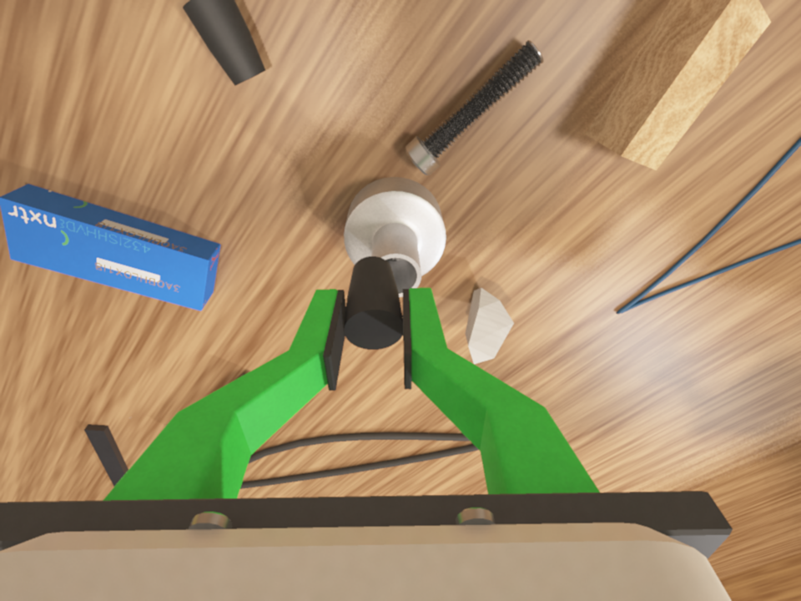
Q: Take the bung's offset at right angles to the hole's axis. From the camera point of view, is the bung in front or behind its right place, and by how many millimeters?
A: In front, 13.6 mm
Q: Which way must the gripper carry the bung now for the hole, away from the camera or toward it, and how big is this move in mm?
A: Away from the camera, 13.6 mm.
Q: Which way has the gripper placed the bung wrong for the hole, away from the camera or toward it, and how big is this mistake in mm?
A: Toward the camera, 13.6 mm.
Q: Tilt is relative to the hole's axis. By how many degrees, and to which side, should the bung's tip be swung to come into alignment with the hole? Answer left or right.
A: 4 degrees, right
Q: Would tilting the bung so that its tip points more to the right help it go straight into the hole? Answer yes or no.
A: yes
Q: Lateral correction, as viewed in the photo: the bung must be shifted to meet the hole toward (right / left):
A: Right
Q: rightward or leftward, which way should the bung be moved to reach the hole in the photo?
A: rightward
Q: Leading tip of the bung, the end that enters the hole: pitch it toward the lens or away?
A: Away
